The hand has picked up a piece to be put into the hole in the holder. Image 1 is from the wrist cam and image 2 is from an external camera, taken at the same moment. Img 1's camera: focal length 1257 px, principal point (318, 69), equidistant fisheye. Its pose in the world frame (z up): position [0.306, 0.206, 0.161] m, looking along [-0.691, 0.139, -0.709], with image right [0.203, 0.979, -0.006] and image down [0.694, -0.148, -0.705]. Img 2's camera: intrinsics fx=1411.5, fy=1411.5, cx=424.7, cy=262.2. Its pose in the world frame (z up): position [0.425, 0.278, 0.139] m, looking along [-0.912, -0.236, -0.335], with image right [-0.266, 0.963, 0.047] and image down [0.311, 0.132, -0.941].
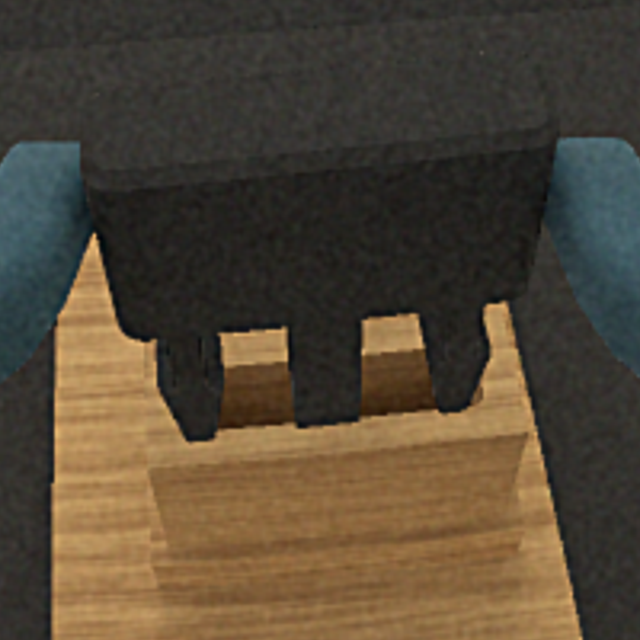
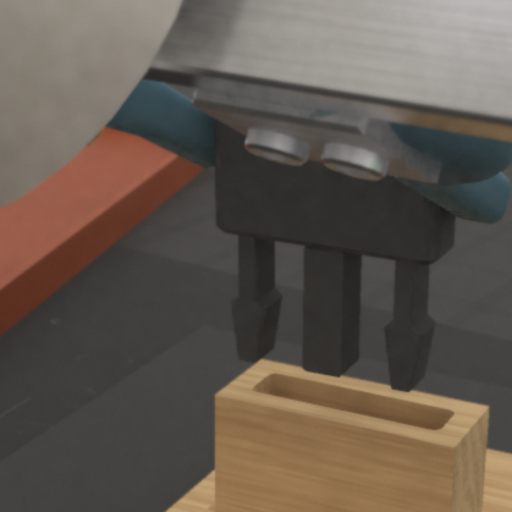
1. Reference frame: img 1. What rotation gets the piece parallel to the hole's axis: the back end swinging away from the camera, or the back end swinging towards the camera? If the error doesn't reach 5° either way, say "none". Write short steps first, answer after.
If it were straight, the piece would be seen about 30° from end-on
It's seen about 30° from end-on
Its back end leans 30 - 30 = 0°
Answer: none
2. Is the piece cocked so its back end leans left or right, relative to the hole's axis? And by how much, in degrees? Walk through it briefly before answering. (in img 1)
Bottom at (323, 397)
30 mm back along its center line: (320, 201)
If it were straight, that would be at (323, 201)
The difference has a component of 2.8 px left
At about 13.13 px/mm, that's 2.8 / 13.13 = 0.2 mm
Its back end leans asin(0.2 / 30) = 0° that way
Answer: 0°
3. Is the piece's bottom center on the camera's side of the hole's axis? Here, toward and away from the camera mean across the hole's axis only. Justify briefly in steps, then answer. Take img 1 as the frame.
Img 1: bottom at (323, 397), hole at (331, 388)
Img 2: bottom at (330, 367), hole at (352, 400)
Let g be the gap along the axis, d the offset away from img 1's camera, and s the offset to the right in img 1
s ≈ -0.8 mm
In img 1 it looks -0.9 mm out along the axis: 0.5 g + 0.86 d + 0.01 s = -0.9
In img 2 it looks 4.7 mm out along the axis: 0.9 g + 0.37 d - 0.21 s = 4.7
Solving: g = 7.2 mm, d = -5.2 mm
Answer: Yes
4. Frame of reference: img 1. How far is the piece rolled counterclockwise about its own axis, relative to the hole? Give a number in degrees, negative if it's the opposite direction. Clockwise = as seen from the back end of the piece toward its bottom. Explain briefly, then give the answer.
Across its bottom, its midline runs from (182, 412) to (463, 380)
Matched to the hole, that would run from (182, 409) to (463, 383)
So it's rolled about 1° counterclockwise
Answer: 1
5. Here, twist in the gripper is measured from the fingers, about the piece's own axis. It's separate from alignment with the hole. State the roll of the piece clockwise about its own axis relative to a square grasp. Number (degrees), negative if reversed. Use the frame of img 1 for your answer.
-7
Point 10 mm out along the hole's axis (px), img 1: (332, 336)
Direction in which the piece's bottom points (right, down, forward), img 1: [0.01, 0.70, 0.71]
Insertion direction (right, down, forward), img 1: [0.01, 0.70, 0.71]
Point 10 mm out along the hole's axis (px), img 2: (354, 339)
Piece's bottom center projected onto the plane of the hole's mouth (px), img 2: (329, 412)
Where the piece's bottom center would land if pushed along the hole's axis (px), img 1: (324, 433)
